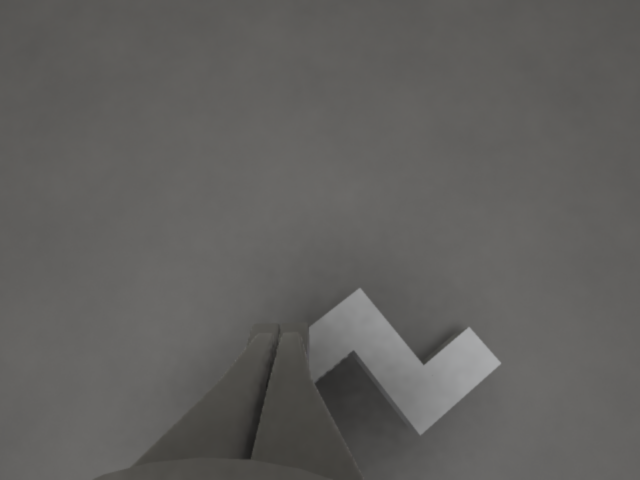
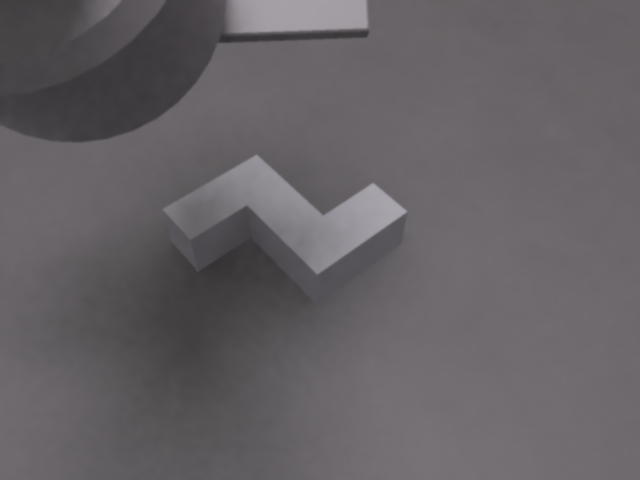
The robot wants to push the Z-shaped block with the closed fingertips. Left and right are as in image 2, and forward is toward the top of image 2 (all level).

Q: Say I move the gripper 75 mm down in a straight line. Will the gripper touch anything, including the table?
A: Yes.
